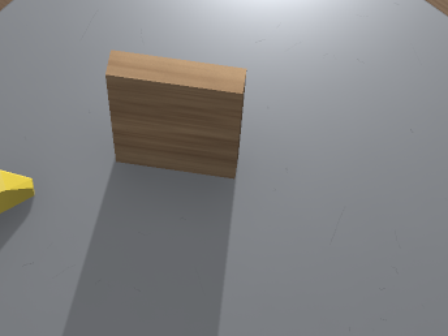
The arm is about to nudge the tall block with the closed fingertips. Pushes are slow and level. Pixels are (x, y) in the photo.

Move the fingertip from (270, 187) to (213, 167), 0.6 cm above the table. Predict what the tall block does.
It slides along with almost no turn.
